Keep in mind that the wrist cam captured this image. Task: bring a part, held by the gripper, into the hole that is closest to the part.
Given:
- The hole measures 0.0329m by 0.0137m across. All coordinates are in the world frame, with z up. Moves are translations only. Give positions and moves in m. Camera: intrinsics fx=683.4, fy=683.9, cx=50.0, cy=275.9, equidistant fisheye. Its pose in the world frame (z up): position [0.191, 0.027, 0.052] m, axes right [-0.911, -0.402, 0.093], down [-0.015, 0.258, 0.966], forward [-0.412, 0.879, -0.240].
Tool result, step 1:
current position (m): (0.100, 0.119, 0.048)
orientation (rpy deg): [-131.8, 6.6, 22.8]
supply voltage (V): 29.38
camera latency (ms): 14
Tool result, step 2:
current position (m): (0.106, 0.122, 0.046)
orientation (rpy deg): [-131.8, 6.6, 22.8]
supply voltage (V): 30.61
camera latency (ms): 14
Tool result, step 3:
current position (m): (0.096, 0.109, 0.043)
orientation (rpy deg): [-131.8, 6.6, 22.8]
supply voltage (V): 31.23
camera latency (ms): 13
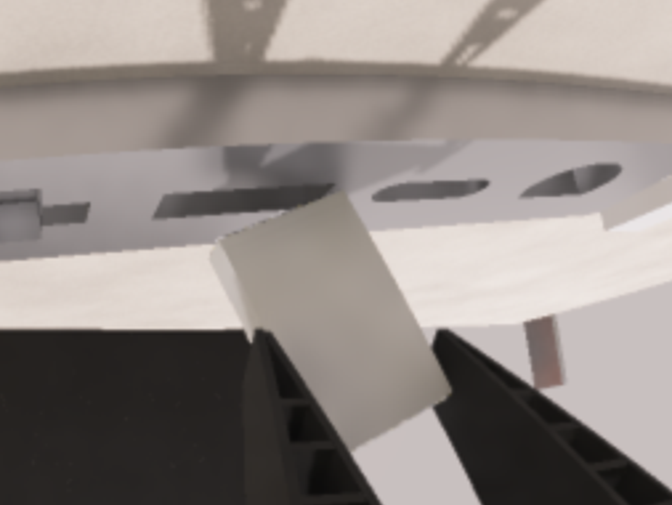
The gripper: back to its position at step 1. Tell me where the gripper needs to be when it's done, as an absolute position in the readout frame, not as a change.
(0.100, 0.119, 0.048)
